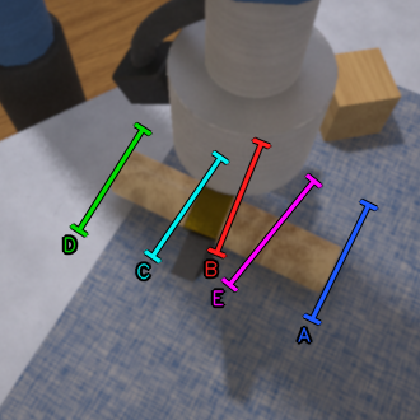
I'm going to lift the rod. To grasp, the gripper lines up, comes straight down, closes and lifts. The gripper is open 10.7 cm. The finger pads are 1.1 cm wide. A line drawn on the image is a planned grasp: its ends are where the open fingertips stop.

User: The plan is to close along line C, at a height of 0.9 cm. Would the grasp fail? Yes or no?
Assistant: No
